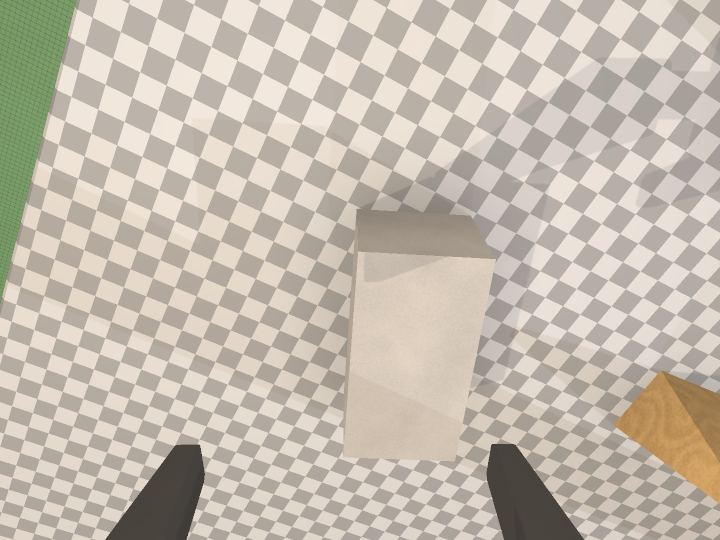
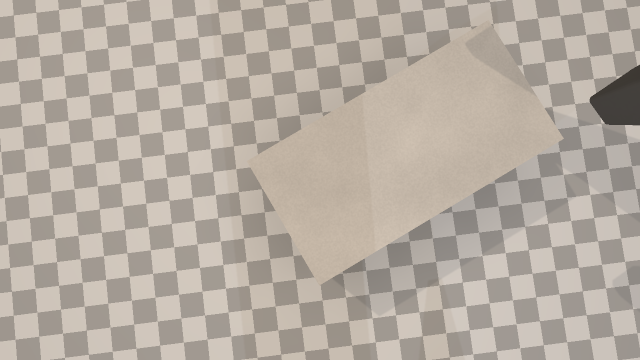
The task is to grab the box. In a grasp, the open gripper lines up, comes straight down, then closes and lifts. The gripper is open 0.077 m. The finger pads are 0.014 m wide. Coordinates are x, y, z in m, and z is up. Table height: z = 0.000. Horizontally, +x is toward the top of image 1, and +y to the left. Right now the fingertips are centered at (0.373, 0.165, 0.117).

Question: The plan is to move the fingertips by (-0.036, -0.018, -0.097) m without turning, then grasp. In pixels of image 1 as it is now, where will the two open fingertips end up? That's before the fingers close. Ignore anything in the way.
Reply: (303, 355) and (469, 355)

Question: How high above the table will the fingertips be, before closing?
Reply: 0.020 m

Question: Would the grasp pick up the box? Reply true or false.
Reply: true
